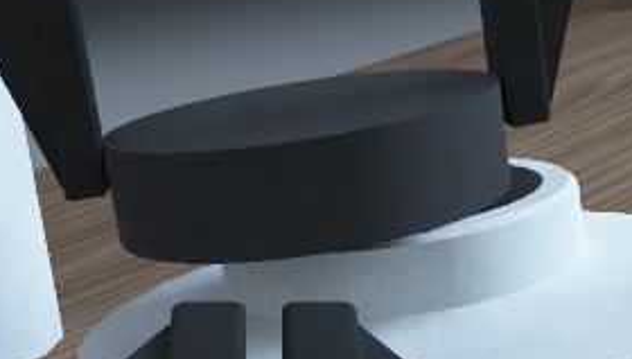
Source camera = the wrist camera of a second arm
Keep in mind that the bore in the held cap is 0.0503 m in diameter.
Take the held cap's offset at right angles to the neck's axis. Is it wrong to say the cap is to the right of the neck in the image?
Yes
